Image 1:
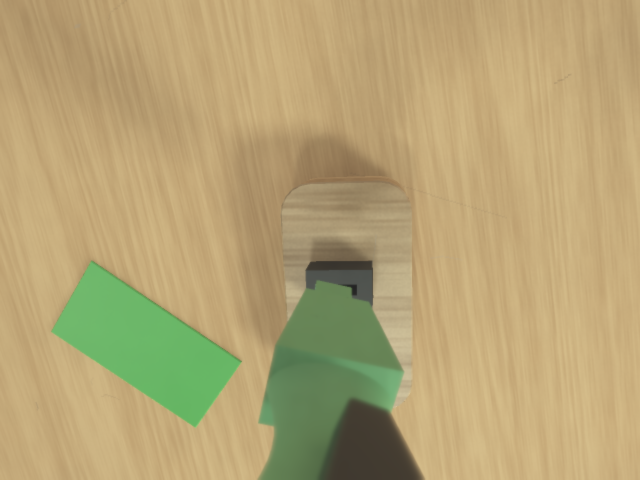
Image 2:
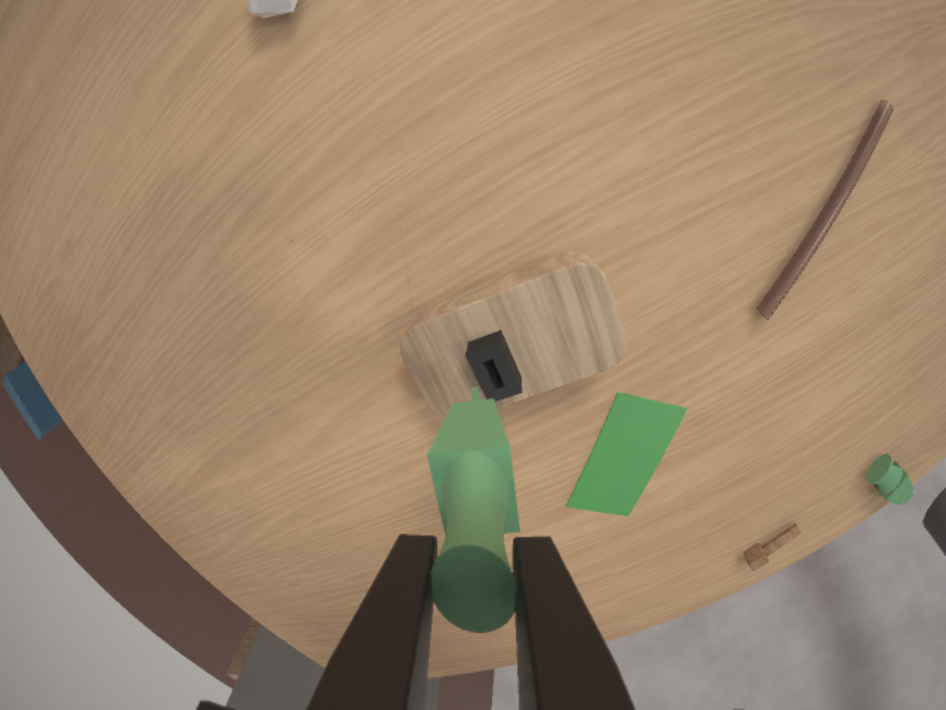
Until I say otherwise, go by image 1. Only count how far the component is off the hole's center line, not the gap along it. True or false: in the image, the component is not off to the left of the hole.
False
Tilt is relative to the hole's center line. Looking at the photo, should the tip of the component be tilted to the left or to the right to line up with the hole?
To the right.
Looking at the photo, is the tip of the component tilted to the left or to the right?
To the left.
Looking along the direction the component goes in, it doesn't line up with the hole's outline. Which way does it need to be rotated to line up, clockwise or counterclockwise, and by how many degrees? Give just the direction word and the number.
counterclockwise 15.4
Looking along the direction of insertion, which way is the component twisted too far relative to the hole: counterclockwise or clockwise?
clockwise
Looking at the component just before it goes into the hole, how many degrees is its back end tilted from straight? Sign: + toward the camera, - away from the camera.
-4.7°
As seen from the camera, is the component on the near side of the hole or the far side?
near
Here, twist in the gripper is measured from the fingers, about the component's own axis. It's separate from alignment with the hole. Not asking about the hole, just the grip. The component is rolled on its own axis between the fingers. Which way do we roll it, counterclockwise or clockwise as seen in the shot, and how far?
Clockwise, 8.6°
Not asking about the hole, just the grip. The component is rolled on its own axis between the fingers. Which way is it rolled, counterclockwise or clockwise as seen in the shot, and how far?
Counterclockwise, 8.6°
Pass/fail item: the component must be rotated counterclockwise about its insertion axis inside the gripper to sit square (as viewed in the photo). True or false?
False
